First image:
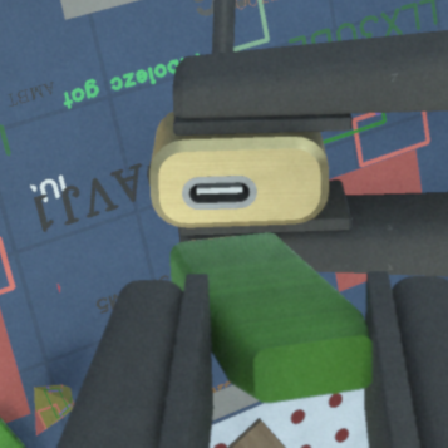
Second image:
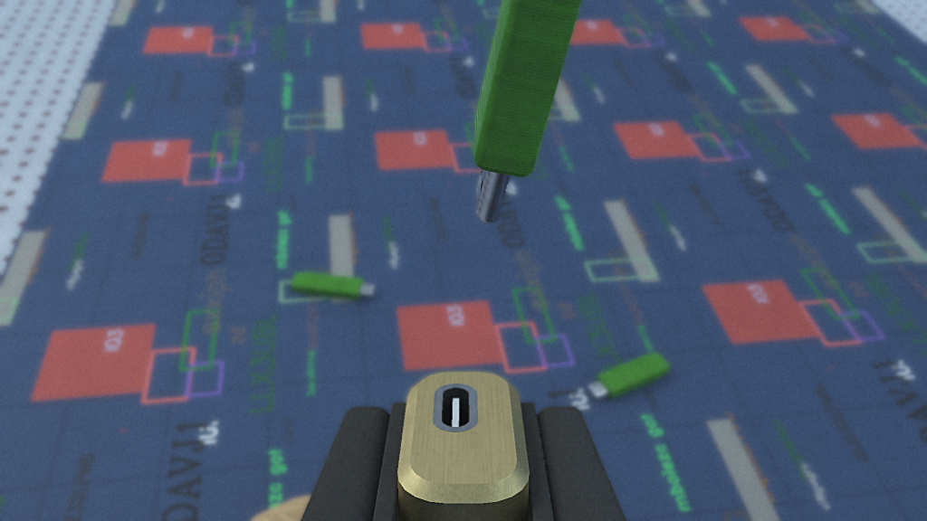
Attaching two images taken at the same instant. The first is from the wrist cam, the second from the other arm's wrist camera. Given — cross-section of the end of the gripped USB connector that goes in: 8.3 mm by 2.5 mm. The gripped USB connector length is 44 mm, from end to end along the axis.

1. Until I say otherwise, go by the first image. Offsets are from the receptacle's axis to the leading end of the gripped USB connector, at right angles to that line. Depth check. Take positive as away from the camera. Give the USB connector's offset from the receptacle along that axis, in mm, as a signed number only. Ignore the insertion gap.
-3

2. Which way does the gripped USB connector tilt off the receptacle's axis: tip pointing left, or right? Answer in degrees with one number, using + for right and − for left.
-12

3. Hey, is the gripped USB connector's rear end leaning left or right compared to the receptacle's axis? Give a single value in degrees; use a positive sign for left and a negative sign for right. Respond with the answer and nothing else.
-12

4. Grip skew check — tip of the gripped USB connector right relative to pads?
No

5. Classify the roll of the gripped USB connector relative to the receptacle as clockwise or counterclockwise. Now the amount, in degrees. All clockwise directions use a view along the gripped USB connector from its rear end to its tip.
0 degrees

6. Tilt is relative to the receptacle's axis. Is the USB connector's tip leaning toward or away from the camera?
It's leaning away from the camera.

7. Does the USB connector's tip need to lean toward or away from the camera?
It needs to lean toward the camera.

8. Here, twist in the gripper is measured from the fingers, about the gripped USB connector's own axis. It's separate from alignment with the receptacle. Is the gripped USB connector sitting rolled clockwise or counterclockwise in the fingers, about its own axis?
Counterclockwise
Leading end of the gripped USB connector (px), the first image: [213, 247]
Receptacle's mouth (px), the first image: [219, 192]
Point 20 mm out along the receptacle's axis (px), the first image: [218, 254]
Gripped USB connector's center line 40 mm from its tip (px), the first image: [301, 352]
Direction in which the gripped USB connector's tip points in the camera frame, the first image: [-0.27, -0.09, 0.96]
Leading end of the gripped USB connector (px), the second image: [486, 205]
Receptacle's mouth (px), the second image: [455, 406]
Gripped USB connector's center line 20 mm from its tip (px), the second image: [532, 25]
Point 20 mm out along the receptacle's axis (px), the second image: [455, 249]
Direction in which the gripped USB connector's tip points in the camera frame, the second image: [-0.20, 0.82, 0.53]
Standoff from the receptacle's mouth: 25 mm
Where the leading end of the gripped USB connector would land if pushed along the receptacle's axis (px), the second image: [484, 404]
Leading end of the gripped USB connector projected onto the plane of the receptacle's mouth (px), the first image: [215, 171]
